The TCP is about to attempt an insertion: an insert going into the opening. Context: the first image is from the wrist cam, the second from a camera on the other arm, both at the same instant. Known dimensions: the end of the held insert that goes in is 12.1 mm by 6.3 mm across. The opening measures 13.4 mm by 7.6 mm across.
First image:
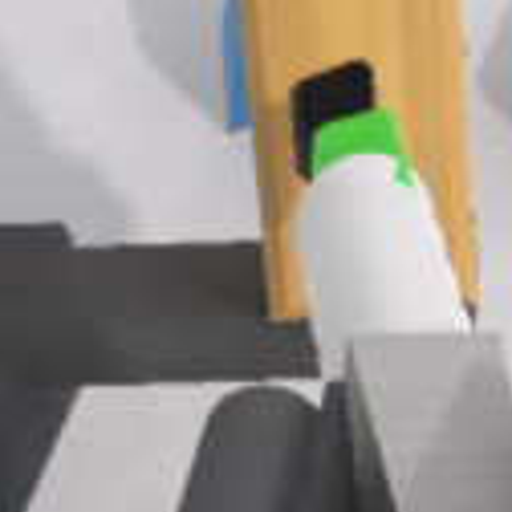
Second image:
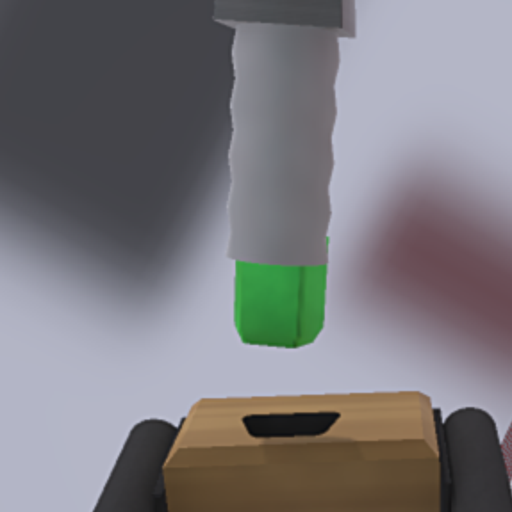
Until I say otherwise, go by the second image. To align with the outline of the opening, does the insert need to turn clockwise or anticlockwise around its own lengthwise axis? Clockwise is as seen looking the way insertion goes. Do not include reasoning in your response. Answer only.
anticlockwise
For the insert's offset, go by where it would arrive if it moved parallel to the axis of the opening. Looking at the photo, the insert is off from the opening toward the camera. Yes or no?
No
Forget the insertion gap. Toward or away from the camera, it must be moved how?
Toward the camera
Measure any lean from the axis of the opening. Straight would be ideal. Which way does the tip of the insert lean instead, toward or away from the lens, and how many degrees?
Toward the lens, 6°
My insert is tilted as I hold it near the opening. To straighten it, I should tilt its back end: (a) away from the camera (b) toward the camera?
b
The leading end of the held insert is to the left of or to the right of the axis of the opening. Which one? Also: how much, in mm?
left, 1.3 mm
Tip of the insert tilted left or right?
Left
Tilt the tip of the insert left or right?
Right
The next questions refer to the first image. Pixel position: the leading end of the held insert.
(347, 162)
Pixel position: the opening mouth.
(335, 130)
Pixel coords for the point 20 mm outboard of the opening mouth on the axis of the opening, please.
(332, 221)
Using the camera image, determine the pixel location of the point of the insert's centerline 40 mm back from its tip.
(418, 438)
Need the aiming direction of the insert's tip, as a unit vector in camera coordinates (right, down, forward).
[-0.22, -0.46, 0.86]
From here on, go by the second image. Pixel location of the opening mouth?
(289, 424)
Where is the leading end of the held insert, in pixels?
(273, 342)
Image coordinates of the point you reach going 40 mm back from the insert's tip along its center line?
(288, 17)
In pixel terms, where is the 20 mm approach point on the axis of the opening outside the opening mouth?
(278, 279)
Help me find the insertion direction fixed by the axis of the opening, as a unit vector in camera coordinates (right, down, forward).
[0.03, 0.94, 0.34]
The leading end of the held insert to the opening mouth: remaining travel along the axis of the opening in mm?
11.3 mm
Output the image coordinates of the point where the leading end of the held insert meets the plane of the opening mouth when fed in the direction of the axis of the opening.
(279, 421)
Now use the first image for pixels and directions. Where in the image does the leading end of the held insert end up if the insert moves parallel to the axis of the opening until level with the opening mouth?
(348, 114)
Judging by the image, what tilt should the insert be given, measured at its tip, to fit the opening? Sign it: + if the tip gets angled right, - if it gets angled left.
7°
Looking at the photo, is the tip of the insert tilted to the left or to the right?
To the left.
